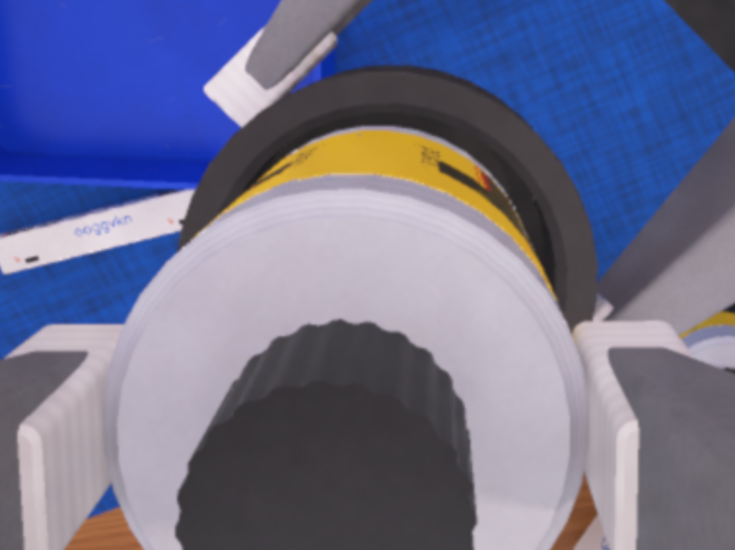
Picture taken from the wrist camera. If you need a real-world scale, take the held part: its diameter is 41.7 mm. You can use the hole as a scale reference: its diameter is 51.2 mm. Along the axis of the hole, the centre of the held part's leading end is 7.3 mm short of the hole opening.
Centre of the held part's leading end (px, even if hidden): [380, 271]
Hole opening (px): [386, 283]
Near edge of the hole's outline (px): [422, 117]
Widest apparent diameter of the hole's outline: 341 px
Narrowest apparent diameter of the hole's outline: 329 px
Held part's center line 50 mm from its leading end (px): [342, 449]
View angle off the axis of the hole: 18°
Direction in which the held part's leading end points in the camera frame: [-0.01, -0.11, 0.99]
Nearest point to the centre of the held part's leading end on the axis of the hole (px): [383, 298]
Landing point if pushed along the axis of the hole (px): [383, 256]
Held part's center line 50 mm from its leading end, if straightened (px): [339, 450]

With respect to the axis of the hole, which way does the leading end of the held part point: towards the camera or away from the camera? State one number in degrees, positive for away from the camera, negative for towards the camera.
0

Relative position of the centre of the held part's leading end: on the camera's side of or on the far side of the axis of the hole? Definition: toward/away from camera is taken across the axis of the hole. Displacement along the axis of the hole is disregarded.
Camera's side

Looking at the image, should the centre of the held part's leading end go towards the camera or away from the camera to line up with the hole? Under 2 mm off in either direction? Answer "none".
Away
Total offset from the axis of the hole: 4.1 mm
